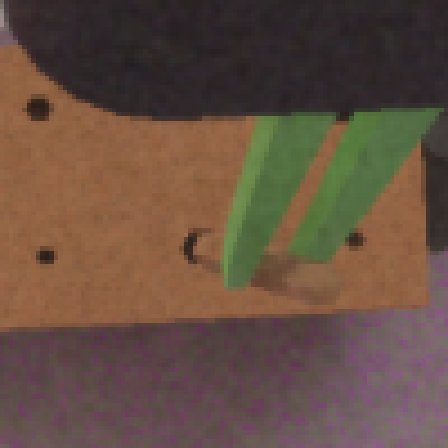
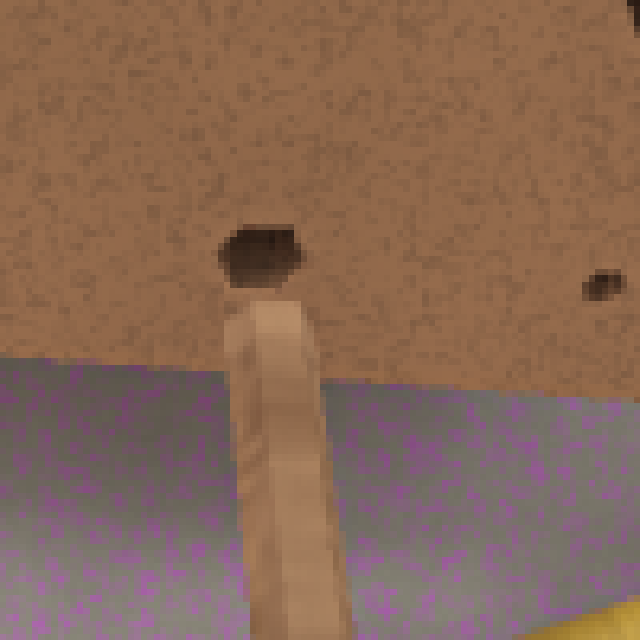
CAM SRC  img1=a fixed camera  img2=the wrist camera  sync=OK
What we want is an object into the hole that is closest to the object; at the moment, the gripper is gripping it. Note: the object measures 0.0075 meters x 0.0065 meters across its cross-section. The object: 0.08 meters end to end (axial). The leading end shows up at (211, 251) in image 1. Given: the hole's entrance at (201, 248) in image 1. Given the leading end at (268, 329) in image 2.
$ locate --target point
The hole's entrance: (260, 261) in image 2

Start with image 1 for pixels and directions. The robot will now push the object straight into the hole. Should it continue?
Yes. It's lined up and straight, so guide it straight in.
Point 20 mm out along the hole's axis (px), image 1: (225, 254)
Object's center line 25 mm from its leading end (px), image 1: (242, 261)
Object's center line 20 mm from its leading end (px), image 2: (288, 508)
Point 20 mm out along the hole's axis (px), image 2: (279, 424)
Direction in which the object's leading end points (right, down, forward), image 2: [0.03, -0.69, 0.72]
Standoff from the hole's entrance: 9 mm
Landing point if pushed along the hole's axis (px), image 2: (260, 262)
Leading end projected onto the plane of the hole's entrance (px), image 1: (201, 249)
